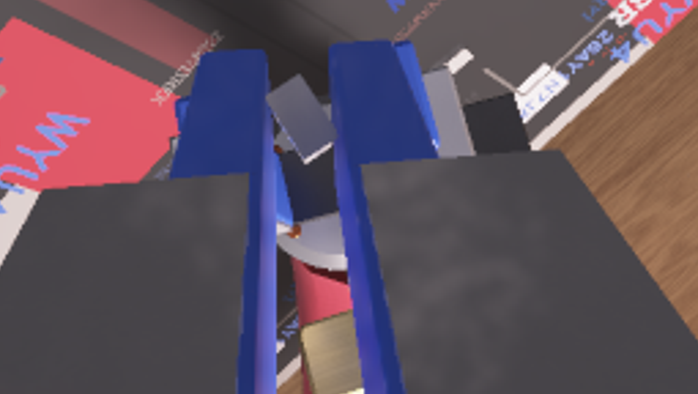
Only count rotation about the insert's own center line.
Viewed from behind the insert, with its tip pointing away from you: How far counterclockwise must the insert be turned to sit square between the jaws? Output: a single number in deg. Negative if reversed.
-29
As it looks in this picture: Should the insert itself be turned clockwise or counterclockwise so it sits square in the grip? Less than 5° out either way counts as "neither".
clockwise
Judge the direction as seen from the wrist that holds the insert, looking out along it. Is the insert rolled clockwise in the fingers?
no
